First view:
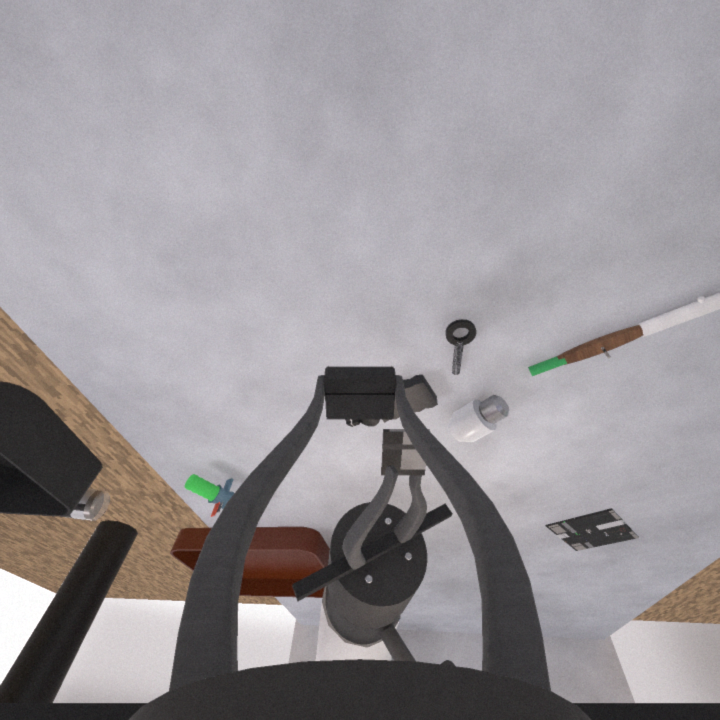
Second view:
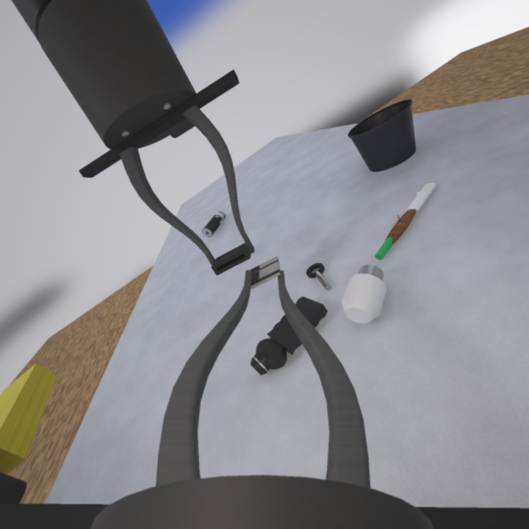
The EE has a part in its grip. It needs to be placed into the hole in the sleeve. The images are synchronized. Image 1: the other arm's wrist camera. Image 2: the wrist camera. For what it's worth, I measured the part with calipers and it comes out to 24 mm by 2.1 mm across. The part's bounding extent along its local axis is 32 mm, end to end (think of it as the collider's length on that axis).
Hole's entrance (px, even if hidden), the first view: [360, 413]
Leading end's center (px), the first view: [406, 430]
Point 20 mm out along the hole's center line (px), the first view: [360, 445]
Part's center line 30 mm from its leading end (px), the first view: [402, 471]
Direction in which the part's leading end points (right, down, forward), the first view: [0.00, -0.86, -0.51]
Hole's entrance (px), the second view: [230, 262]
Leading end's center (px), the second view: [262, 264]
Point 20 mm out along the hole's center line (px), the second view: [227, 271]
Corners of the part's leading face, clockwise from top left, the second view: [246, 271], [277, 255], [278, 258], [248, 273]
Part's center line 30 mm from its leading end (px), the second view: [262, 281]
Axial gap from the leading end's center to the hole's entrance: 17.6 mm
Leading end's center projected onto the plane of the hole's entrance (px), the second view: [262, 257]
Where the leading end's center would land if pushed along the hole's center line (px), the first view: [409, 402]
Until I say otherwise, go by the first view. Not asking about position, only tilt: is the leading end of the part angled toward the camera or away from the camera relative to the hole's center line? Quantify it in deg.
0°
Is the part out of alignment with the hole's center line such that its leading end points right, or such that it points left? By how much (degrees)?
0°
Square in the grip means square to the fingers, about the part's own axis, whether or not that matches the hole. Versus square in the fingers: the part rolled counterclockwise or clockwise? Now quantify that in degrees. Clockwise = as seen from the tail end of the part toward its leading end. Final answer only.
Counterclockwise, 29°
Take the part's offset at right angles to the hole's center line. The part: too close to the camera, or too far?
Too far
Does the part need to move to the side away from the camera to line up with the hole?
No
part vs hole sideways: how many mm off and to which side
22.9 mm, right
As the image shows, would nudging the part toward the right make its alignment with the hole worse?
Yes
